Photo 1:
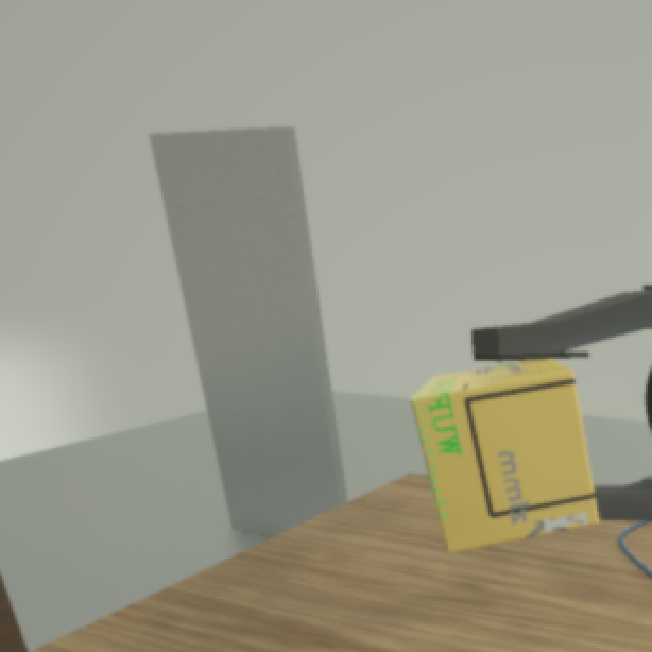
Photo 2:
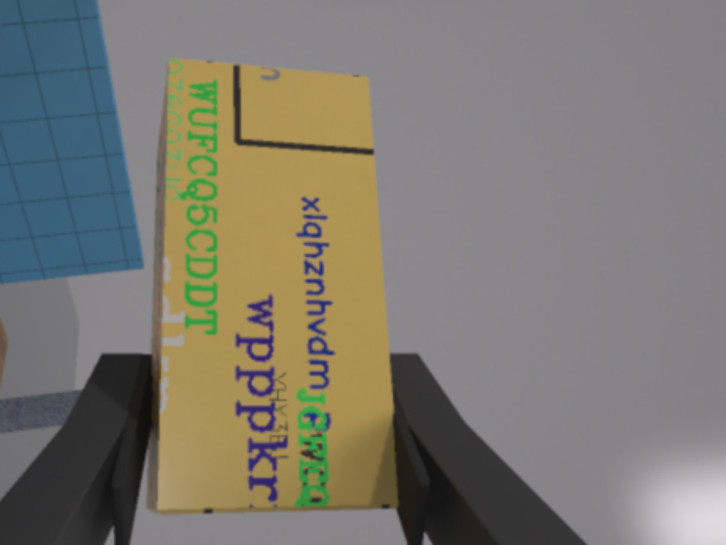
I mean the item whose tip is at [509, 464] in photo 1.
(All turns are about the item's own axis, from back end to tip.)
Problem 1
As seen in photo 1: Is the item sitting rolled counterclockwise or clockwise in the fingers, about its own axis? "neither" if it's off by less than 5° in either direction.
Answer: counterclockwise
